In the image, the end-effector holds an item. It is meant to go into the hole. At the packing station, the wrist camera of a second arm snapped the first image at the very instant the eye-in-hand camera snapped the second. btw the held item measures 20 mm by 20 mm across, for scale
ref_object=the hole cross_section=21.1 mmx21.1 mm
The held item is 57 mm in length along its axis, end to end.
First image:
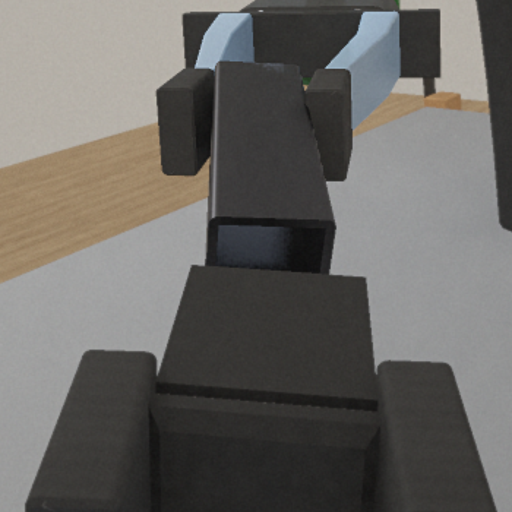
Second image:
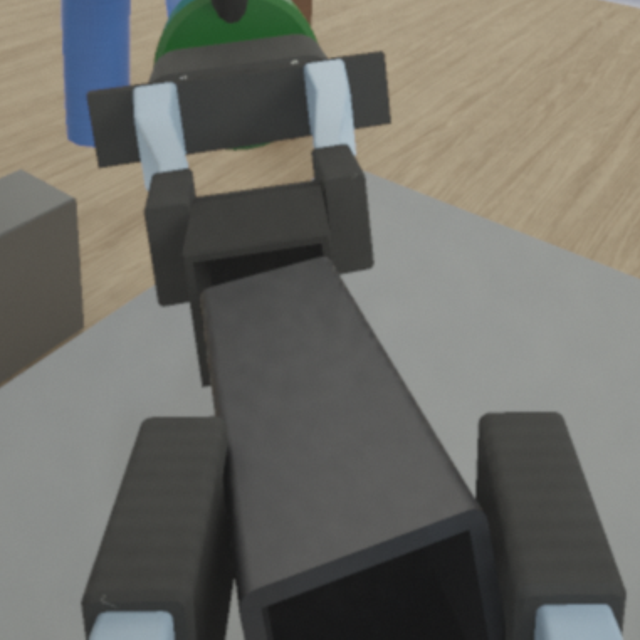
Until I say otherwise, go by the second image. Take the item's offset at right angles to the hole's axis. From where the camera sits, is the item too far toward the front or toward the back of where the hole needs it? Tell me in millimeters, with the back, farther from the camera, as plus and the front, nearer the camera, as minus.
-3.1 mm
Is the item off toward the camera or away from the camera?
toward the camera
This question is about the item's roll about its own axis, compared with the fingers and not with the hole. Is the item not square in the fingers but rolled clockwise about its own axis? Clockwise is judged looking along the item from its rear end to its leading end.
No
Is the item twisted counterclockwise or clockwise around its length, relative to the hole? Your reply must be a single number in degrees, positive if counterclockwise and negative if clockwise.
3
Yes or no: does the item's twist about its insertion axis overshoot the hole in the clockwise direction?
No
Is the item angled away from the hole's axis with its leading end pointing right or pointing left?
Left
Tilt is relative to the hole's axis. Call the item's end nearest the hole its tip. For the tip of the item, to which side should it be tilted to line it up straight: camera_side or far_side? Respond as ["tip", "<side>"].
["tip", "camera_side"]
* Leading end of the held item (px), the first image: x=268, y=269
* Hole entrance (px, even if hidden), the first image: x=275, y=341
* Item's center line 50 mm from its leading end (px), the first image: x=256, y=114
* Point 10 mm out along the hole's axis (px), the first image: x=279, y=295
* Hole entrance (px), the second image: x=265, y=311
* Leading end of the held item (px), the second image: x=278, y=335
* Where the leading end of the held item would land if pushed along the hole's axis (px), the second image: x=276, y=293
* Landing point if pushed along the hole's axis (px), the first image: x=261, y=323
